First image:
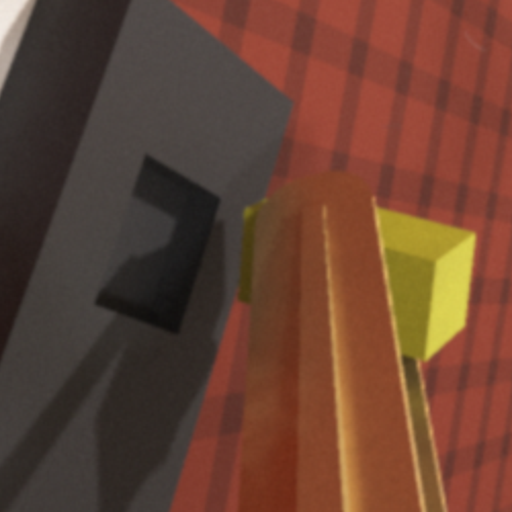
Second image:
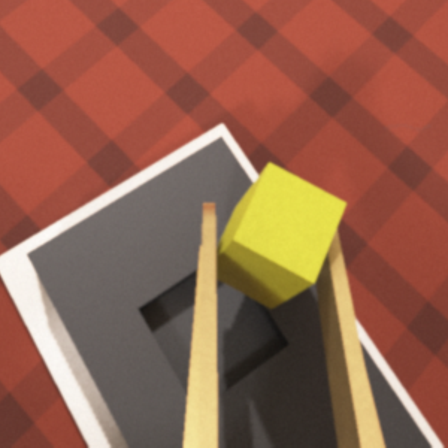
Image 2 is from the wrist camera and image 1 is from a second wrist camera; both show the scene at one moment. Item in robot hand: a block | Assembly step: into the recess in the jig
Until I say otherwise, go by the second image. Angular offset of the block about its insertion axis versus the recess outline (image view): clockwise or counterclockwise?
counterclockwise
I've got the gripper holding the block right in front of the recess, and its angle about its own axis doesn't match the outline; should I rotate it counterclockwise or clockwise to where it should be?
Rotate it 30.7° clockwise.
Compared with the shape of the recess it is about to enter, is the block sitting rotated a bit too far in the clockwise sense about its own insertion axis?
No
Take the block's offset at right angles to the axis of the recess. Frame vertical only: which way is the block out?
Toward the top
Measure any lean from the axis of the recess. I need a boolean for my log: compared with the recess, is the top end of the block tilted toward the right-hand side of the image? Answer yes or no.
yes
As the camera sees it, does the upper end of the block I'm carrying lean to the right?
Yes
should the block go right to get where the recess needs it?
no
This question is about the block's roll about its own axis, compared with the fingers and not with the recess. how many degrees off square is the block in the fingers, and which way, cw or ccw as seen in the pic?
26.2° cw
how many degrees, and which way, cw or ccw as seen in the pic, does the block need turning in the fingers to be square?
26.2° ccw
